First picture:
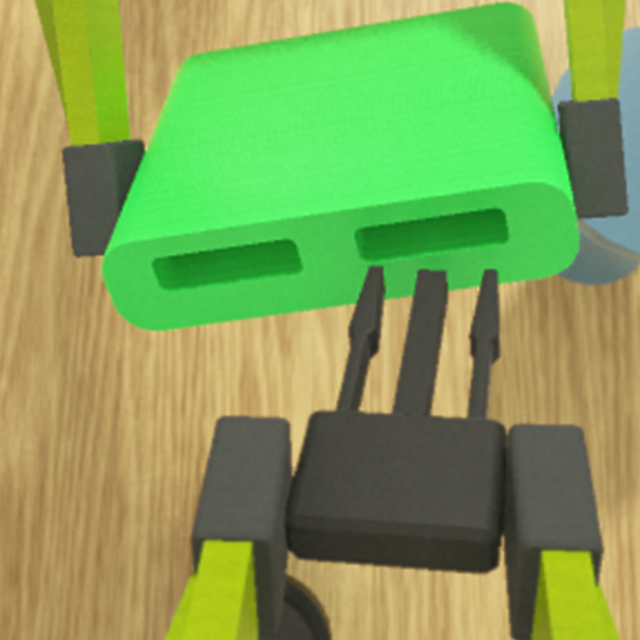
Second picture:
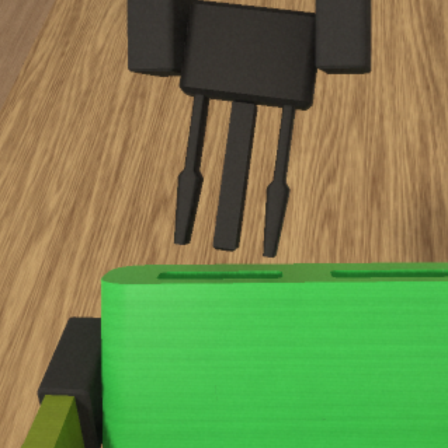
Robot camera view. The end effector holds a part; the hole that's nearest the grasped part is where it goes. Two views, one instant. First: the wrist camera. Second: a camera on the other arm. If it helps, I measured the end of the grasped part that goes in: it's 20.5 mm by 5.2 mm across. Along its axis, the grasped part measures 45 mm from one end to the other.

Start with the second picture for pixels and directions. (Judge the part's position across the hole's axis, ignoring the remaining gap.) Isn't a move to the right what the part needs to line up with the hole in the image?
No
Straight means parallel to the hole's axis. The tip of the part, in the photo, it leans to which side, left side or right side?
left
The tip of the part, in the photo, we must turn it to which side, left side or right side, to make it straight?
right
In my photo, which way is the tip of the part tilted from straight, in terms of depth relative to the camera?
Toward the camera
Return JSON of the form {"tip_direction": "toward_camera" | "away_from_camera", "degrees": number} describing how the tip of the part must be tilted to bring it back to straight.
{"tip_direction": "away_from_camera", "degrees": 3}
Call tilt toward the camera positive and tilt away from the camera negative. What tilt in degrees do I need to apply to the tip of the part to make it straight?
-3°
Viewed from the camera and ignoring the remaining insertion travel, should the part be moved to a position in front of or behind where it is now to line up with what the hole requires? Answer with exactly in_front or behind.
in_front
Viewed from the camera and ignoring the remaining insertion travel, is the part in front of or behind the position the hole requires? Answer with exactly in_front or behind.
behind
